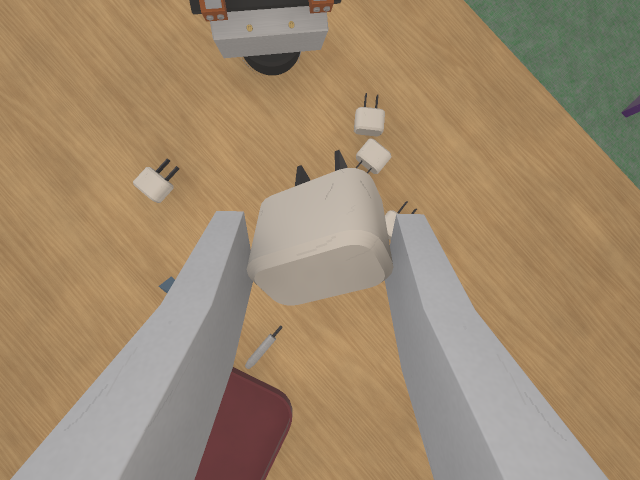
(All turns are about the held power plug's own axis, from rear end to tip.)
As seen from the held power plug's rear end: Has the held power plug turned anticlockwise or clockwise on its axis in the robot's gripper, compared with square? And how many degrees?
26° anticlockwise
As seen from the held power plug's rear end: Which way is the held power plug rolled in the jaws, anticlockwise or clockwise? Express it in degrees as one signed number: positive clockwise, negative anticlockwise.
-26
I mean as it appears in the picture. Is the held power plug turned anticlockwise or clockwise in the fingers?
anticlockwise
